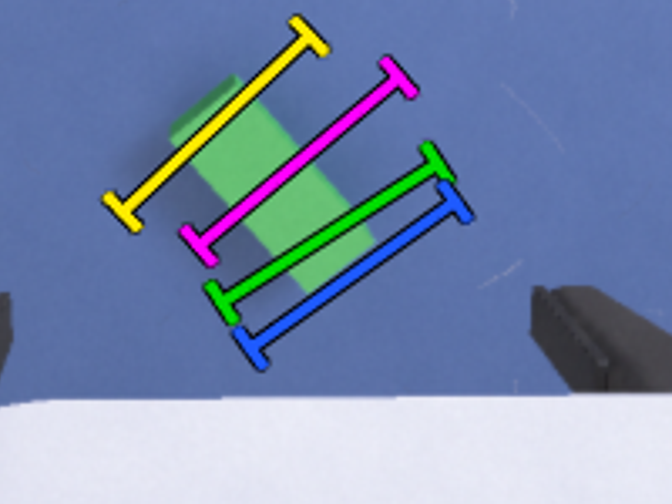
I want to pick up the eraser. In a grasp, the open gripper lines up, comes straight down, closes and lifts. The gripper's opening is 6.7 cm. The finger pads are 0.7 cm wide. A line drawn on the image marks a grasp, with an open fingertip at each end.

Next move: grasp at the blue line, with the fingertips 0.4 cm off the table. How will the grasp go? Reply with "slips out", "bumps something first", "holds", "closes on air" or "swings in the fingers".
closes on air
